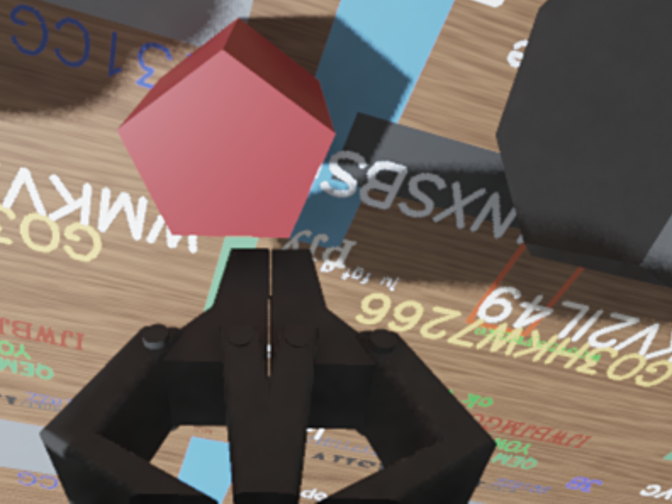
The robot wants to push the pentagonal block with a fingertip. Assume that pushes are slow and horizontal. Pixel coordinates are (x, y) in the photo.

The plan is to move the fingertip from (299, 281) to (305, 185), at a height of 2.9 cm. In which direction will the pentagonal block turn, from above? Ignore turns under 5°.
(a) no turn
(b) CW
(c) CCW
c

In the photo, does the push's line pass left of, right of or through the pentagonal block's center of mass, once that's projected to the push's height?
Right of it

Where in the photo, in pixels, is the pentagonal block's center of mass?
(234, 129)
